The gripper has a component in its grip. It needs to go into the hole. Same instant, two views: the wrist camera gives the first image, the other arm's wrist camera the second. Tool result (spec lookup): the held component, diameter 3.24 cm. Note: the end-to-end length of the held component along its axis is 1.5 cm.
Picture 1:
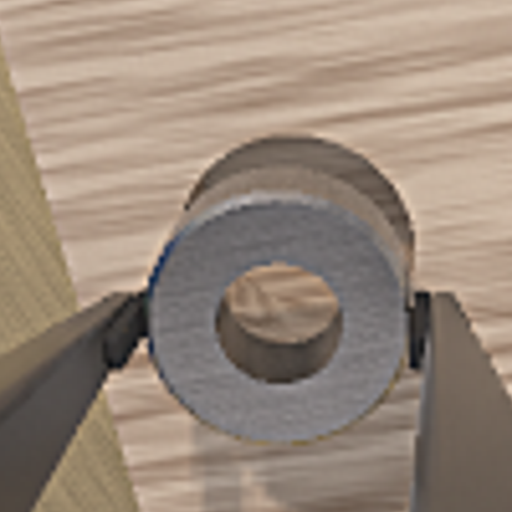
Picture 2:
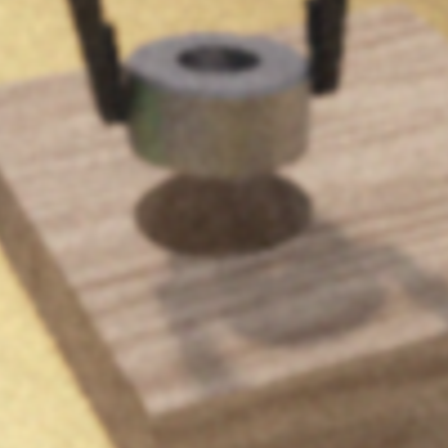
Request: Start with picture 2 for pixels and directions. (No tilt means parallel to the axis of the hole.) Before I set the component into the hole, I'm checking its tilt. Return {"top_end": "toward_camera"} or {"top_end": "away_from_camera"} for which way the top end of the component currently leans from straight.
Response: {"top_end": "away_from_camera"}
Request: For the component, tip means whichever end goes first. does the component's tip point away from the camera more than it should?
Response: no
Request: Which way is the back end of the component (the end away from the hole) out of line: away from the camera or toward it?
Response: Away from the camera
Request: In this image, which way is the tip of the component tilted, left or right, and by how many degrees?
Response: Left, 4 degrees
